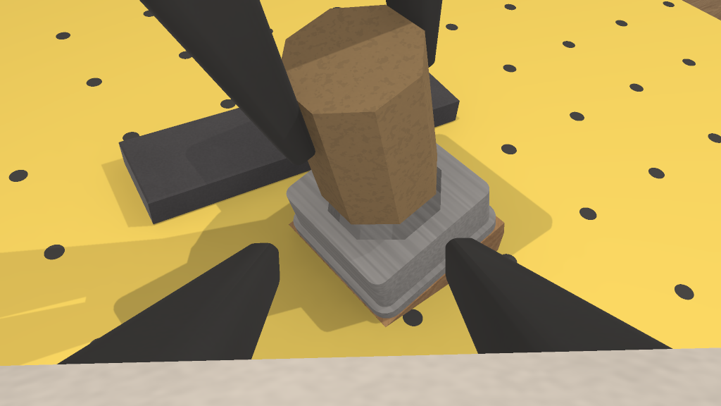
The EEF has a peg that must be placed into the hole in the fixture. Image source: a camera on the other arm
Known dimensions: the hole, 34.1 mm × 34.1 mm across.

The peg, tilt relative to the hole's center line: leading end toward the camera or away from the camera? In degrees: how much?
0 degrees
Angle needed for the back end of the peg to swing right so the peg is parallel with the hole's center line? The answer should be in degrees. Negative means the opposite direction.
0
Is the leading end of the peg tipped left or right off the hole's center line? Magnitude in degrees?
0 degrees
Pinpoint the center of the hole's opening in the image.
(384, 190)
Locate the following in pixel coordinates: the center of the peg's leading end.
(379, 175)
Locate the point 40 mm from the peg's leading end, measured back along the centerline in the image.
(356, 80)
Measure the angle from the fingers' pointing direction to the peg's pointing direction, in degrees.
0 degrees
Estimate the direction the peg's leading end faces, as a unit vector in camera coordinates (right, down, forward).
[0.16, 0.53, 0.83]
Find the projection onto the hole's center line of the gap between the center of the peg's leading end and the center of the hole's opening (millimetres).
8.7 mm
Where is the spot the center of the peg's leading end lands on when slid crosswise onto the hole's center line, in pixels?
(380, 174)
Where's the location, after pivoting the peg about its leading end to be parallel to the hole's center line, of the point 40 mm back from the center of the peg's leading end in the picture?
(355, 80)
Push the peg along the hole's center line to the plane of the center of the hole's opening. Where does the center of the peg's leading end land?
(383, 191)
